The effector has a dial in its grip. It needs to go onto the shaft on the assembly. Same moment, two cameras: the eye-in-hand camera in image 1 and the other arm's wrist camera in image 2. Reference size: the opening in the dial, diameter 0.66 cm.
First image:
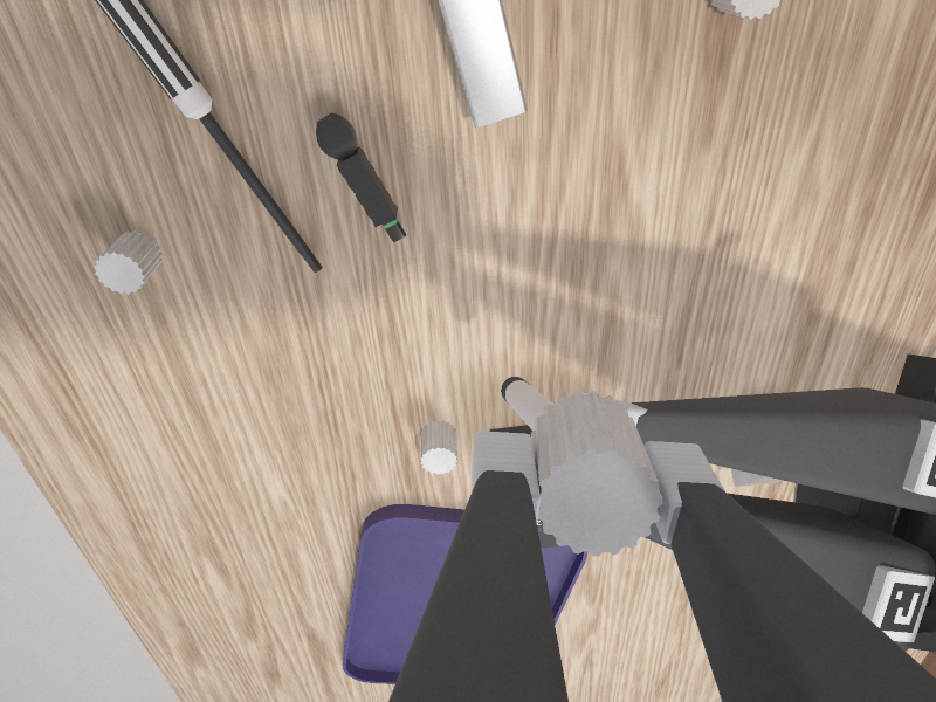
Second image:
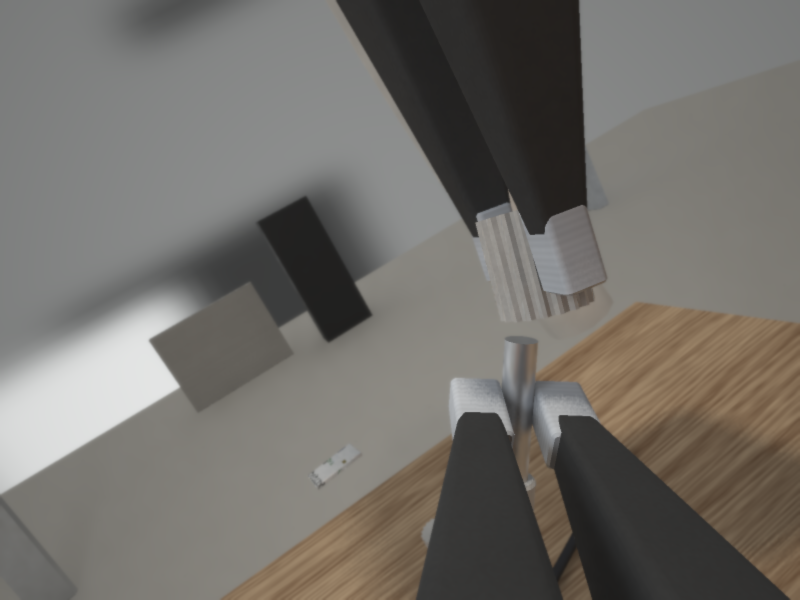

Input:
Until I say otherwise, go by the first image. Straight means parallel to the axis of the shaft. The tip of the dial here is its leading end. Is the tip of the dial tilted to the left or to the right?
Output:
The tip is tilted to the right.
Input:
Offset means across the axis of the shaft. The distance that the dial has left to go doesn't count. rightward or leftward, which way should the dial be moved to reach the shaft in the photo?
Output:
rightward
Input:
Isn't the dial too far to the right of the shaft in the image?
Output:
No
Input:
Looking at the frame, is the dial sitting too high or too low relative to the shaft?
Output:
Too high
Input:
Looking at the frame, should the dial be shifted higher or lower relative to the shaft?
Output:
Lower
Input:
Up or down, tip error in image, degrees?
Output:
Up 15°
